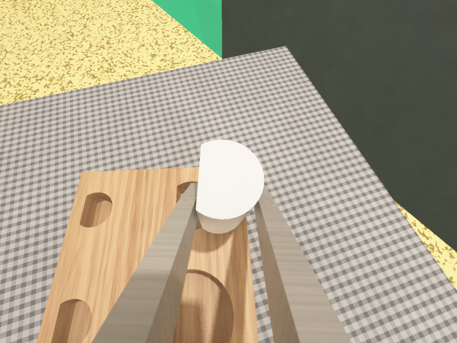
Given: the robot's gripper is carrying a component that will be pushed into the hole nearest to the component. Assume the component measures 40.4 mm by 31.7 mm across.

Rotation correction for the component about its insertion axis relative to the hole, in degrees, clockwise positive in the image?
-5

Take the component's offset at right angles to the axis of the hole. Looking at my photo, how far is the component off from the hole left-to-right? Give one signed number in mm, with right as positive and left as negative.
+20.6 mm

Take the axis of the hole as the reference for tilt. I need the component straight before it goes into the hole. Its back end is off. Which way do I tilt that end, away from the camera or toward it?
Away from the camera.

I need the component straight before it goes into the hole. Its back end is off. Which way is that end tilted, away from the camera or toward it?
Toward the camera.

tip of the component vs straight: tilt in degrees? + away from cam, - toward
+8°

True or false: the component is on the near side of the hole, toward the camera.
True

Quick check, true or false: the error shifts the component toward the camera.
True
